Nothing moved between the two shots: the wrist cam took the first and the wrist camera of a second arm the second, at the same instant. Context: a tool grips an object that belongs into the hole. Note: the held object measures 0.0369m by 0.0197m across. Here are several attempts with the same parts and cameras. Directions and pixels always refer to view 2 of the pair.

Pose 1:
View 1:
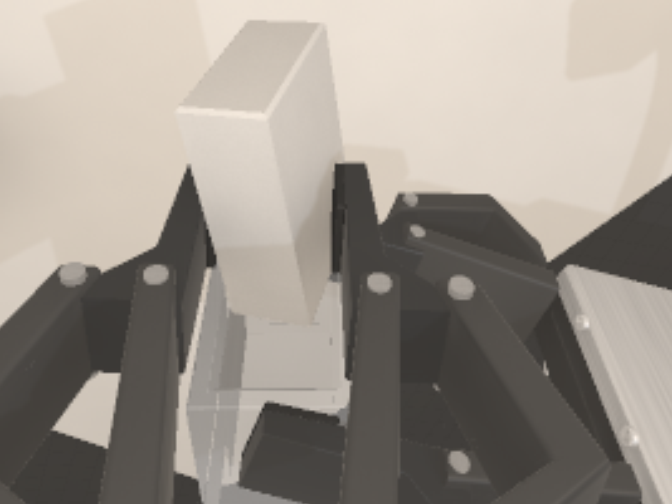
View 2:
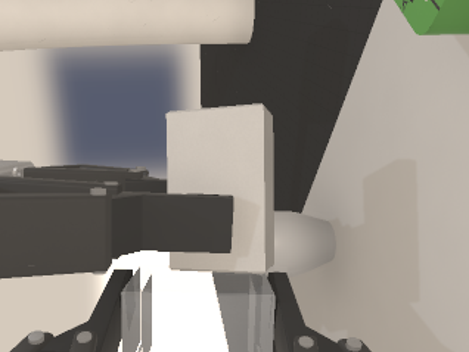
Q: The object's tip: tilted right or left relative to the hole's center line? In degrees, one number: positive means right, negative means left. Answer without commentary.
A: 2
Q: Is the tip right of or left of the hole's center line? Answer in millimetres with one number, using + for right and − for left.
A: 9
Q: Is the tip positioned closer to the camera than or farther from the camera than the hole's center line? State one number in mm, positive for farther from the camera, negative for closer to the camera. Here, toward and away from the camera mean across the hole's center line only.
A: -4
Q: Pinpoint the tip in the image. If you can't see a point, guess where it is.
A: (223, 268)
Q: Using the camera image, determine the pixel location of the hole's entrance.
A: (200, 277)
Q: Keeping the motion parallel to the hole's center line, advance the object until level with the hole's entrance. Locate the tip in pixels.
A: (222, 281)
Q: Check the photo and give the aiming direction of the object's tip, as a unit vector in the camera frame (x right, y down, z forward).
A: [0.01, 1.00, 0.04]

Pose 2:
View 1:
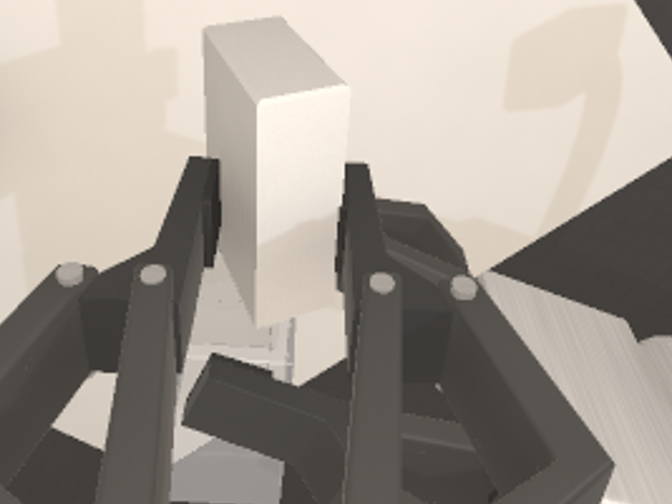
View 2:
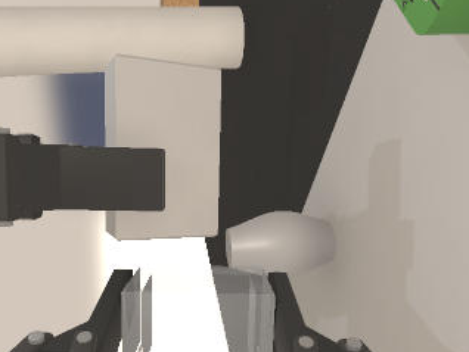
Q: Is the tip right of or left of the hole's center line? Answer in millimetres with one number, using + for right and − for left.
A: -15
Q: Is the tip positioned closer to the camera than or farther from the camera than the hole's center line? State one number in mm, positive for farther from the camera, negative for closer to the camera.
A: -9
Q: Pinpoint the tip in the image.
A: (161, 235)
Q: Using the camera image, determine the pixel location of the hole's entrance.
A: (200, 277)
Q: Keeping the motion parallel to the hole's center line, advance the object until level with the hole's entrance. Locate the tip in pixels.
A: (161, 285)
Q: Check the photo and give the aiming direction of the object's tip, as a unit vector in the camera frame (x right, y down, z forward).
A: [-0.02, 0.99, 0.10]

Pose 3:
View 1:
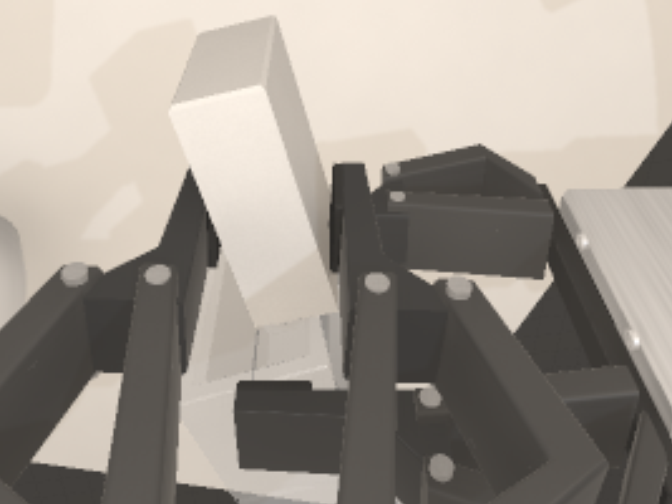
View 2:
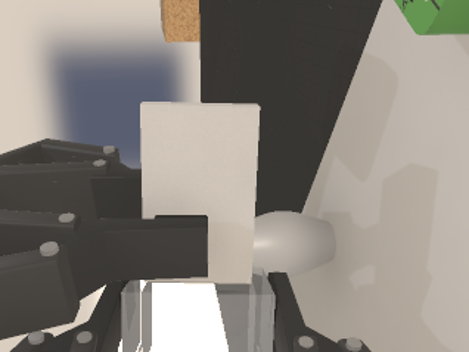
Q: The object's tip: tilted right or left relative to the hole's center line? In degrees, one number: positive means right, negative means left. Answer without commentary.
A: 0
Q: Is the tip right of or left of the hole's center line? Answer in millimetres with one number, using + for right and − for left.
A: -1
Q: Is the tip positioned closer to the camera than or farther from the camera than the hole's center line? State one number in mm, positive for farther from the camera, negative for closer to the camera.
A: -14
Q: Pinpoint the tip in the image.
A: (198, 273)
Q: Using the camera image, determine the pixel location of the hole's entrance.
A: (200, 277)
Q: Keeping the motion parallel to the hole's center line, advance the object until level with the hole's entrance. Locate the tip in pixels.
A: (198, 288)
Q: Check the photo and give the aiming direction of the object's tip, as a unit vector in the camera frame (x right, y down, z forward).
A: [-0.02, 0.97, 0.25]

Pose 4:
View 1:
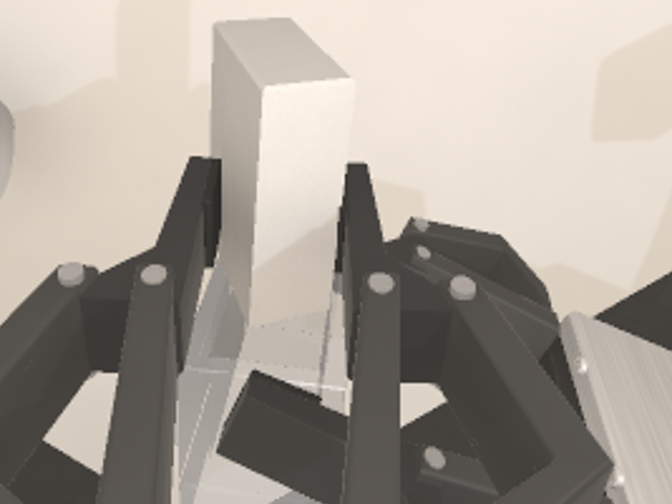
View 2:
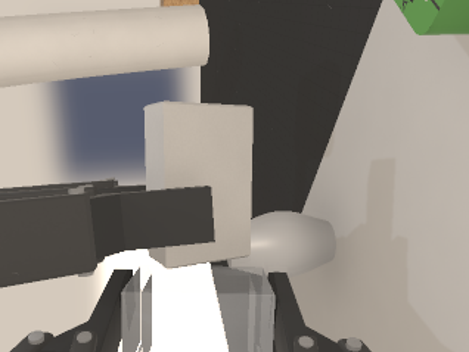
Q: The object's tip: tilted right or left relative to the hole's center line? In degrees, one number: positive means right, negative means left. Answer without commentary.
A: 1
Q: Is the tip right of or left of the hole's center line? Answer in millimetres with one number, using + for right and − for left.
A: -1
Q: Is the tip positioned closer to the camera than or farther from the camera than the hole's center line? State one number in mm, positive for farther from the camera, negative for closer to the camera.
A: 4
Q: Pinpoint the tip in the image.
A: (199, 257)
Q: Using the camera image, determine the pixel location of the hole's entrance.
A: (200, 277)
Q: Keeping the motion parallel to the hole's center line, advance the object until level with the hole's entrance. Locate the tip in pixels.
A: (198, 274)
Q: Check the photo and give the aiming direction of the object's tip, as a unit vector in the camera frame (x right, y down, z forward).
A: [0.00, 0.98, 0.18]
